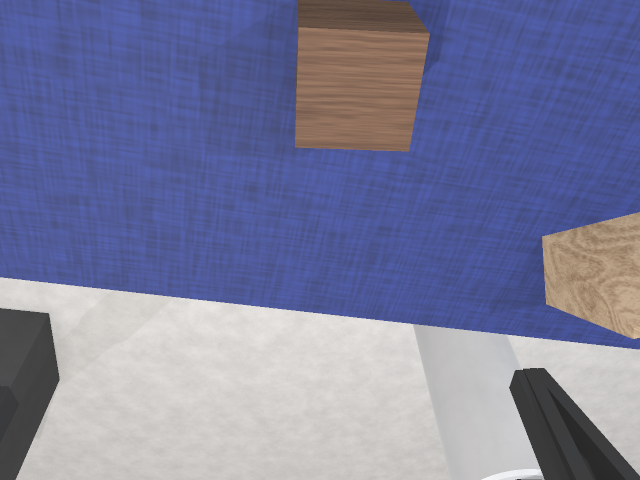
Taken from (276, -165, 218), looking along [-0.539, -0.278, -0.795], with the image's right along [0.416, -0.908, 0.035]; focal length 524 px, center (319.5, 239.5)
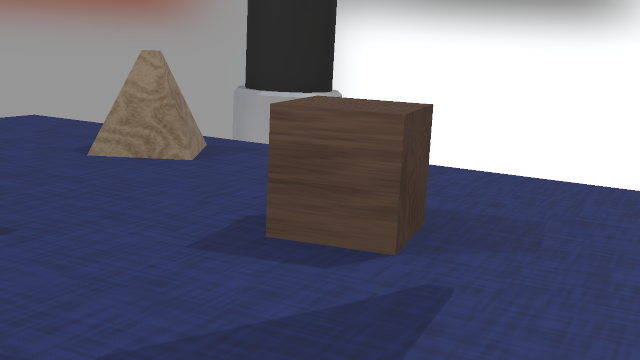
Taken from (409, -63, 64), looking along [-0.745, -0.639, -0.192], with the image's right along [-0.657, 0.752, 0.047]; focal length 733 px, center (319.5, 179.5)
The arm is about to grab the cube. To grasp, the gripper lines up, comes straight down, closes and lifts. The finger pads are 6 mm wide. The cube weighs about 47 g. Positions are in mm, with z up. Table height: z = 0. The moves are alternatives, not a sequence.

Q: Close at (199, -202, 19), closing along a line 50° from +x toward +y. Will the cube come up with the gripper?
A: No.

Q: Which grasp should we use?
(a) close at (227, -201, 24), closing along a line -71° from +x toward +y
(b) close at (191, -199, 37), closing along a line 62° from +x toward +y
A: (a)

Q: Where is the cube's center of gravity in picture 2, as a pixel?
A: (352, 168)

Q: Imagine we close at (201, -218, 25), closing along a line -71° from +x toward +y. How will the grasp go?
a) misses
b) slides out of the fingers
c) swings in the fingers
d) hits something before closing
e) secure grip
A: e

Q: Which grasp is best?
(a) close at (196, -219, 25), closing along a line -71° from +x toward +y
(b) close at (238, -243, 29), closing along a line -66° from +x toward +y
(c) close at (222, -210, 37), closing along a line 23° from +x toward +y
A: (c)

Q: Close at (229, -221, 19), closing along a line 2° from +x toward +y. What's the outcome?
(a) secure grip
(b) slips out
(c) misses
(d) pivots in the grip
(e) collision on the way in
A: a

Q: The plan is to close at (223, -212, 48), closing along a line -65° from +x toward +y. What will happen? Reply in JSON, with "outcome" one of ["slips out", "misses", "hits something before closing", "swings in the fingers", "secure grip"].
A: {"outcome": "misses"}

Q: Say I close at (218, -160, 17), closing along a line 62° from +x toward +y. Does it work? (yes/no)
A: no

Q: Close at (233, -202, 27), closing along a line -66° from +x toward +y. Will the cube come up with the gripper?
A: Yes

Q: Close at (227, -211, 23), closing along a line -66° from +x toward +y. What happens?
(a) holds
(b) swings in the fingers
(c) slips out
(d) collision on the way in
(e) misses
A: a
